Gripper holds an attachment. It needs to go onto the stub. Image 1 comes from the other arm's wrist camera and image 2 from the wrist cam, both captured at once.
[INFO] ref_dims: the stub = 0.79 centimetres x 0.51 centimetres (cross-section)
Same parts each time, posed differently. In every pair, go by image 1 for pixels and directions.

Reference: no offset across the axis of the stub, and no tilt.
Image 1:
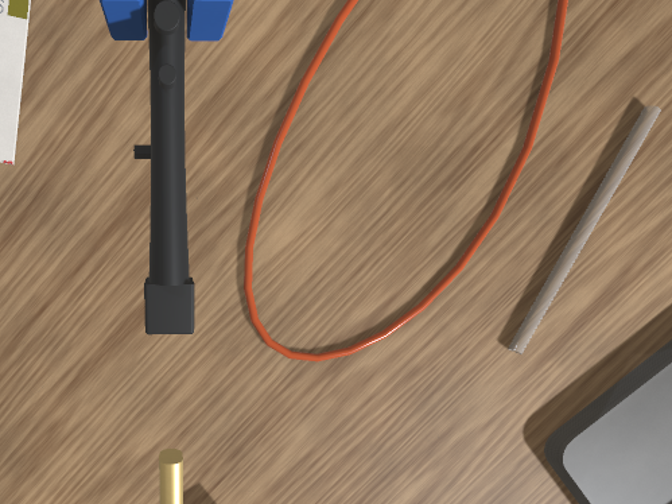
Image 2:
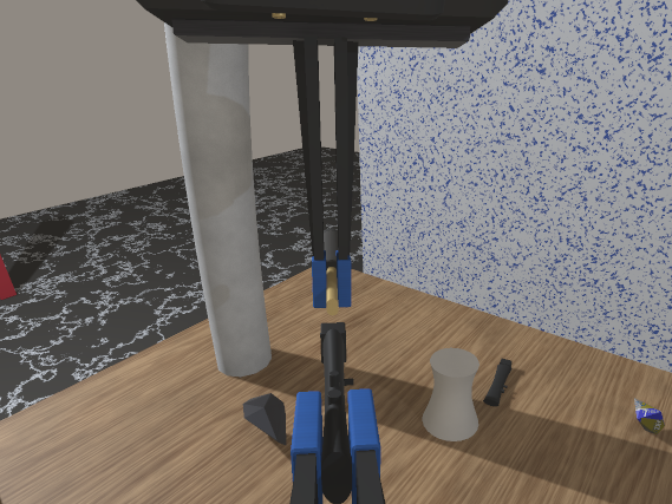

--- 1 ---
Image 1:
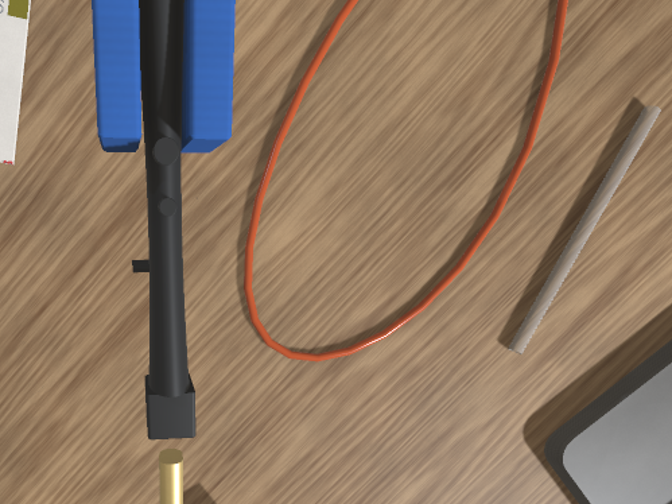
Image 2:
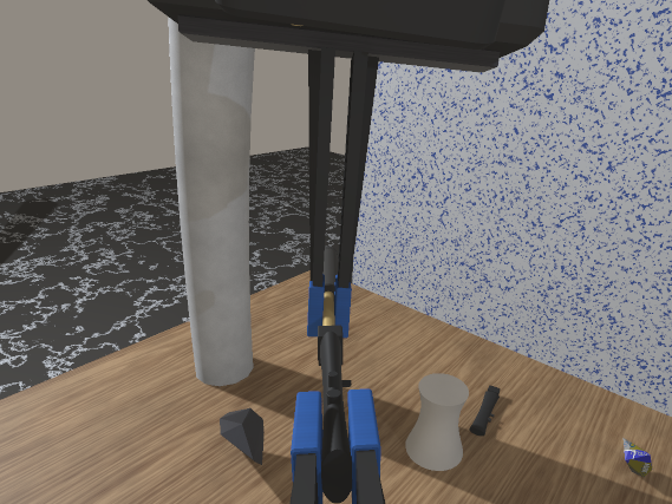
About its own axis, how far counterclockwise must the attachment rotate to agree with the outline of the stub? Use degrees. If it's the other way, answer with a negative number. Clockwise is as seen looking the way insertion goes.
-4
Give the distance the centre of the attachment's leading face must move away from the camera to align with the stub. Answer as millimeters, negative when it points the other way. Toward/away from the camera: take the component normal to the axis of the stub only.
5
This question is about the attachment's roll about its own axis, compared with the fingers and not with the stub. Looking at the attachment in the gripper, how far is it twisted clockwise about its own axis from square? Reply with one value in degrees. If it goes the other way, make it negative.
1
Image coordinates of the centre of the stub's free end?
(170, 456)
